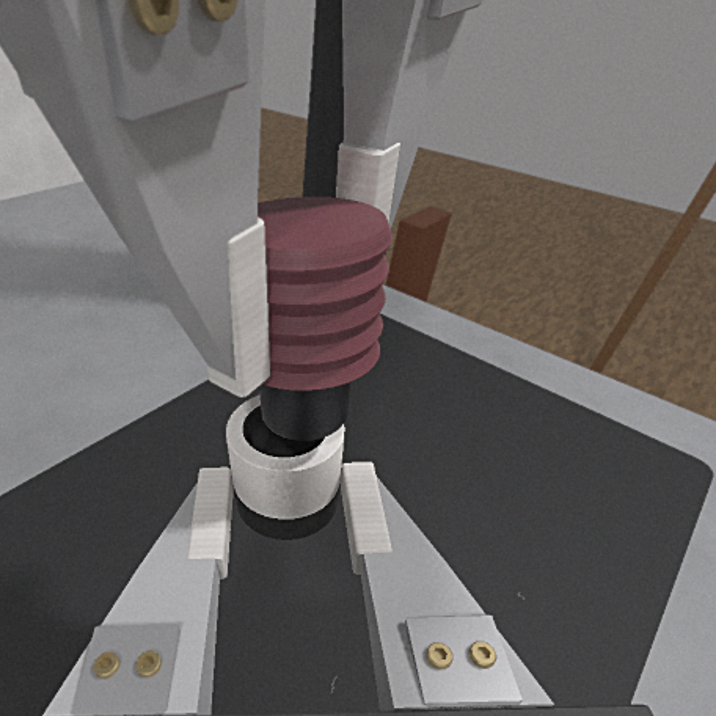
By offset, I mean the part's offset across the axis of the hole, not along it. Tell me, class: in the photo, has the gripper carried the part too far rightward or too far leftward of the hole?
It has carried it too far rightward.
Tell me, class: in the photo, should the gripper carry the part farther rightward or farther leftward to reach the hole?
It should carry it farther leftward.
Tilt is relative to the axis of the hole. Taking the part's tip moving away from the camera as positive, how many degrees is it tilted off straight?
-4°
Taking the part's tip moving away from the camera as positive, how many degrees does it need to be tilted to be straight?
4°
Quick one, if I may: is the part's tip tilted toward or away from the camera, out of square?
Toward
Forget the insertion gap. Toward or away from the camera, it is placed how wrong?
Too much toward the camera
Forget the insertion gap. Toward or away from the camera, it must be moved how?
Away from the camera
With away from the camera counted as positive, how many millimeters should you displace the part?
4.5 mm
